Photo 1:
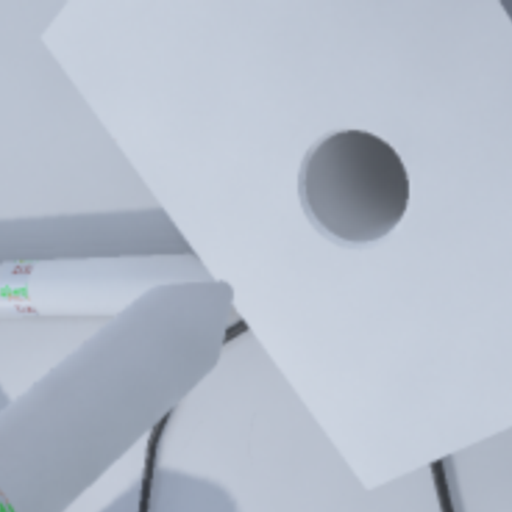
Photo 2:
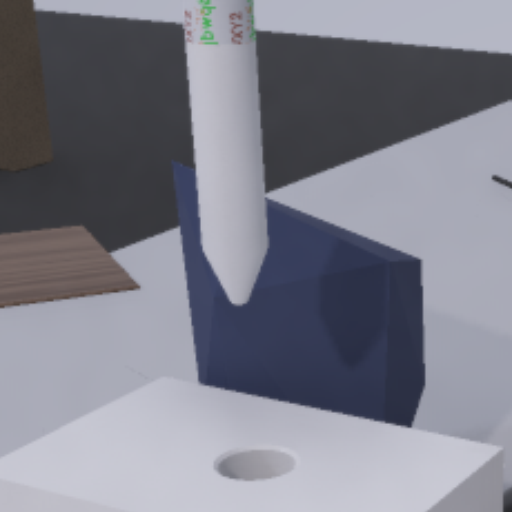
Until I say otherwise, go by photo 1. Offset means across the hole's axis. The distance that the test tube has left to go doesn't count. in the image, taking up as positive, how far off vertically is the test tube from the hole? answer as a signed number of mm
+1.3 mm
